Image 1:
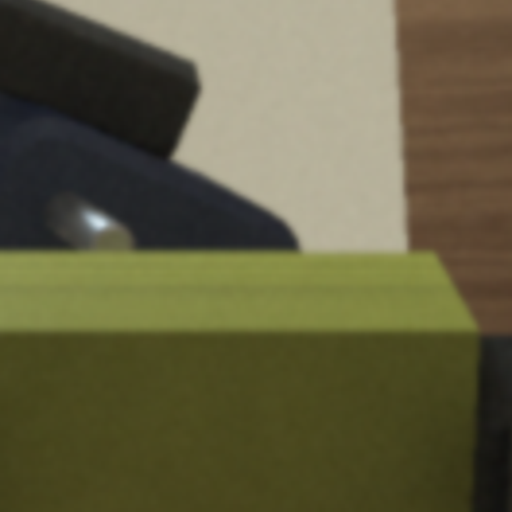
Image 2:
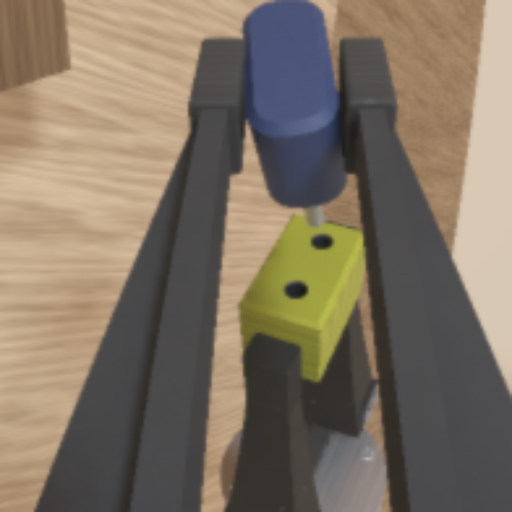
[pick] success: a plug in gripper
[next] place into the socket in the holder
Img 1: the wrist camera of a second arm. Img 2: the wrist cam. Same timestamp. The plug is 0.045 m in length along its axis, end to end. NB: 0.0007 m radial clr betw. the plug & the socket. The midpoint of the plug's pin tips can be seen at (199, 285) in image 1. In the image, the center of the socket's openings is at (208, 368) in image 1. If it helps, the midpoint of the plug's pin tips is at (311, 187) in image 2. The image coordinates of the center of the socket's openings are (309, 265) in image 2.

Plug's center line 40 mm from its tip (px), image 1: (88, 207)
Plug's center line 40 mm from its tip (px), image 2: (289, 73)
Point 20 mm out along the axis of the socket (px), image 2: (310, 210)
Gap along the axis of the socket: 27 mm
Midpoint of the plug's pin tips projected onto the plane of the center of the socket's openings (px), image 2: (310, 264)
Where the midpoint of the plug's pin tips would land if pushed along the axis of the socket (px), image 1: (211, 366)
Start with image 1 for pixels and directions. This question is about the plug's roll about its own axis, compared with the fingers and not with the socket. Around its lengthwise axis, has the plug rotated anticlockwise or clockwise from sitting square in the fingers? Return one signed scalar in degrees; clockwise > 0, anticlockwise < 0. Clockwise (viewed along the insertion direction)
-4
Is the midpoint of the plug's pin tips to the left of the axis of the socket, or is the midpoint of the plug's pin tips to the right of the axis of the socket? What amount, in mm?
0 mm
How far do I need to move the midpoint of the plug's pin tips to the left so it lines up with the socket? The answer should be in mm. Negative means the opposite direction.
0
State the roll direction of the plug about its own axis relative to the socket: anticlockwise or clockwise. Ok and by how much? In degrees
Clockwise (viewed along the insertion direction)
Anticlockwise, 26°
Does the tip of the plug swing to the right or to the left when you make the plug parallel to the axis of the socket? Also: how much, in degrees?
Left, 16°
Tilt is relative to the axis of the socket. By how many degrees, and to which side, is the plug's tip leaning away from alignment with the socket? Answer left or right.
16 degrees, right
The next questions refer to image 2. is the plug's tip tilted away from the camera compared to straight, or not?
yes
